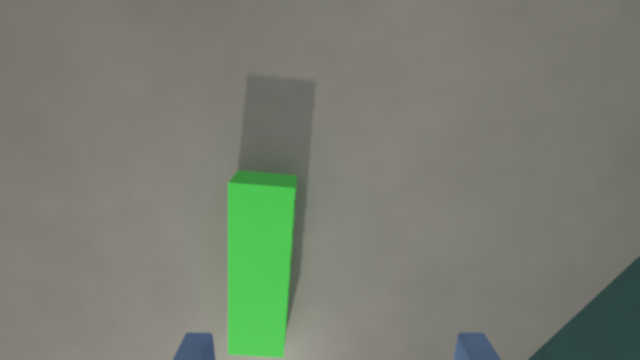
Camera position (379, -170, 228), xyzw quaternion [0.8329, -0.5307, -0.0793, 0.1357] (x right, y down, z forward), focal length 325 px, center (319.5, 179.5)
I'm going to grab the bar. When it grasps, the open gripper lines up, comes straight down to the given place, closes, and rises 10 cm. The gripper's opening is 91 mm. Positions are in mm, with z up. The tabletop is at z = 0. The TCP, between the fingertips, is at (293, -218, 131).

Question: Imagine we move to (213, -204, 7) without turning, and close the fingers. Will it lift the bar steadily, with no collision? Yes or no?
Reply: Yes
